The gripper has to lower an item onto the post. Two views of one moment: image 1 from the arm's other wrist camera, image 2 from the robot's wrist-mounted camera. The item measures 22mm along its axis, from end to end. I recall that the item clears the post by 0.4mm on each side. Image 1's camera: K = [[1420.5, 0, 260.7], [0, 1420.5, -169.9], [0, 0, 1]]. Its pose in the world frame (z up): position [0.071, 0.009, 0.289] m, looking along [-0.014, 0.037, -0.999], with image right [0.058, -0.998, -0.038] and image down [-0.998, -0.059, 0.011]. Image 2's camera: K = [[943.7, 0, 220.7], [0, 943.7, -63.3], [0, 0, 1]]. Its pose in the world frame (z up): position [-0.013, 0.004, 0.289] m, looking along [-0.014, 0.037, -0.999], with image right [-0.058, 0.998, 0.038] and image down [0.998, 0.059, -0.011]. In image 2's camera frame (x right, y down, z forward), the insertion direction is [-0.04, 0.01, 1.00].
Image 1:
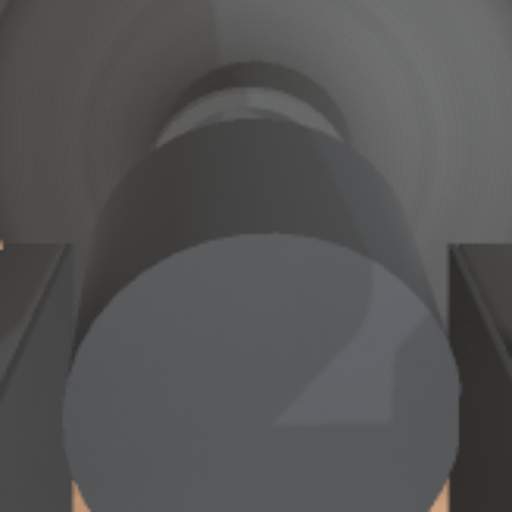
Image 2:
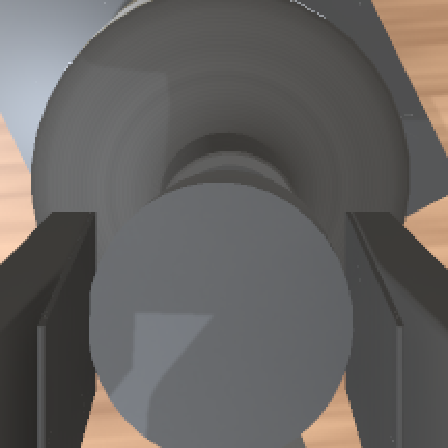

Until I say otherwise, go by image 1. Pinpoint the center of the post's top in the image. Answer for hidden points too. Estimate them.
[248, 197]

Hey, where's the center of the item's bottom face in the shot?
[252, 274]

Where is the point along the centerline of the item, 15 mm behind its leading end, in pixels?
[259, 368]

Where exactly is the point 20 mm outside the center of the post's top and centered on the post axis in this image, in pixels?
[238, 256]

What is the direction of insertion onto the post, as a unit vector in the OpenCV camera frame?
[0.04, -0.01, 1.00]

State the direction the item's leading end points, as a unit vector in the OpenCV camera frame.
[-0.04, -0.18, 0.98]

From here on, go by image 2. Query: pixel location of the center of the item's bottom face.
[227, 283]

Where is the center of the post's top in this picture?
[229, 225]

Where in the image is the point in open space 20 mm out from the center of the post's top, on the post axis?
[236, 267]

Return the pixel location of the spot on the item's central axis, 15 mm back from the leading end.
[222, 306]

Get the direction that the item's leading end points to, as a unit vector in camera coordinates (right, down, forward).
[0.04, 0.18, 0.98]

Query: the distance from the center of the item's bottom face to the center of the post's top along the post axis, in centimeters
2.5 cm

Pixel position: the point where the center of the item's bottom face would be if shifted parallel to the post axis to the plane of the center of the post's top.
[220, 226]

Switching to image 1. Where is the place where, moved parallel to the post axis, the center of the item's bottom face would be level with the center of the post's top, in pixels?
[262, 196]

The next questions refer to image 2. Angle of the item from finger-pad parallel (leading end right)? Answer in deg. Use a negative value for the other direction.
+3

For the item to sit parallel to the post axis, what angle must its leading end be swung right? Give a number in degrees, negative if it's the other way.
-3

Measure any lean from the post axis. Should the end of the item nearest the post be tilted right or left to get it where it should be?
left

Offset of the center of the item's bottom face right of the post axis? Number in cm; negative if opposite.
-0.2

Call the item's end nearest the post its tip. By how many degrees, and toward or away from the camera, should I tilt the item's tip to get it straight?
10 degrees, toward the camera.

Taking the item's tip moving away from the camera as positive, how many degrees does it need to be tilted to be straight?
-10°
